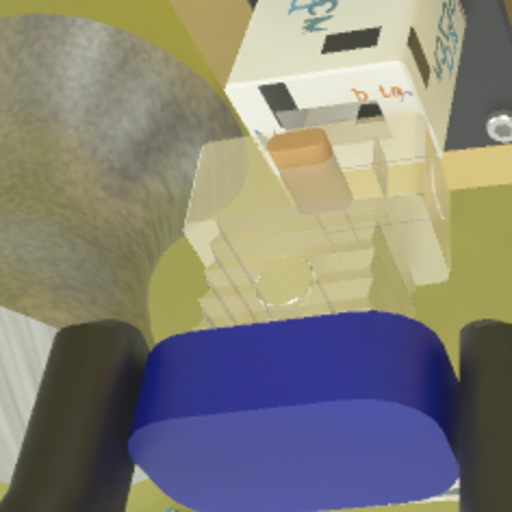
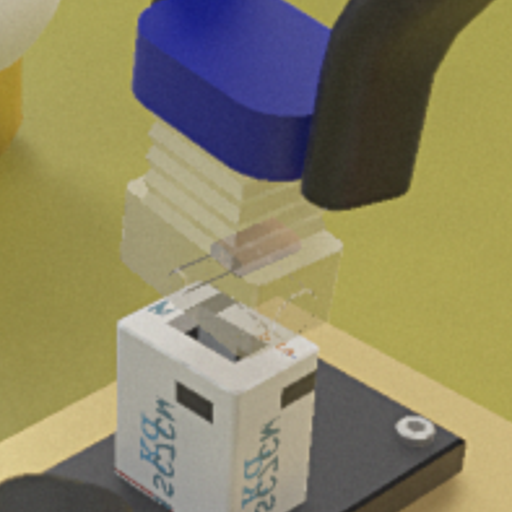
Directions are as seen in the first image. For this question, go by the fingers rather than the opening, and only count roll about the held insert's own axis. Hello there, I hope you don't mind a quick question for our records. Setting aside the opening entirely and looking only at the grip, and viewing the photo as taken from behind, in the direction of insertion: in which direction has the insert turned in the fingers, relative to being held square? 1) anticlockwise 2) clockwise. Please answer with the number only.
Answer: 1

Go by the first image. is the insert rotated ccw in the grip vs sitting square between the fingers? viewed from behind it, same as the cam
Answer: yes

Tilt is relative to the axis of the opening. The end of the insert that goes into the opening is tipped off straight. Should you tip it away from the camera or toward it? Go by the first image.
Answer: toward

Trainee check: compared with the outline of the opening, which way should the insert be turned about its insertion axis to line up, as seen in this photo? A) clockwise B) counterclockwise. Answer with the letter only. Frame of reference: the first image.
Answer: B

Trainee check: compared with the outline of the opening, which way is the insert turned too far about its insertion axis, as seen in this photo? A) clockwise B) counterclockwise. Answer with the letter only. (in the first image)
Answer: A

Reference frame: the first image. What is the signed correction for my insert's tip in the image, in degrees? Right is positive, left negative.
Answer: 6°

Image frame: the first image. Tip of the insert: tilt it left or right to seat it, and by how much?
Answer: Right by 6°
